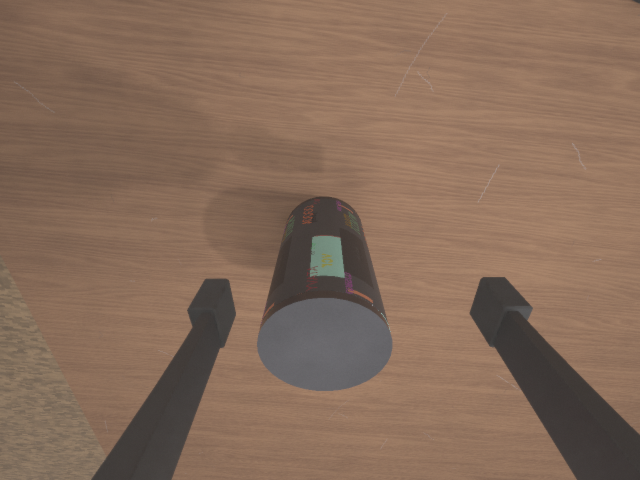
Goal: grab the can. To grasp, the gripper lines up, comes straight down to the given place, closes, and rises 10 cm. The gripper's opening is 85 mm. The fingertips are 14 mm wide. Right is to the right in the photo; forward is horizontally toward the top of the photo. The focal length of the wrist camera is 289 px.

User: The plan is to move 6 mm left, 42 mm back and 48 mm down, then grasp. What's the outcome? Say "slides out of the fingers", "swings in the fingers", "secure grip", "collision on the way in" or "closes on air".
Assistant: secure grip

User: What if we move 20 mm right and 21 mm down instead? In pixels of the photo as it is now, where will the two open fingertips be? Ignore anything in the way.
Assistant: [294, 264] and [499, 263]

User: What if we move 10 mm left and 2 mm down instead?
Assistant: [207, 294] and [445, 293]

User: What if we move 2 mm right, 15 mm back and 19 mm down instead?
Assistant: [255, 295] and [450, 294]
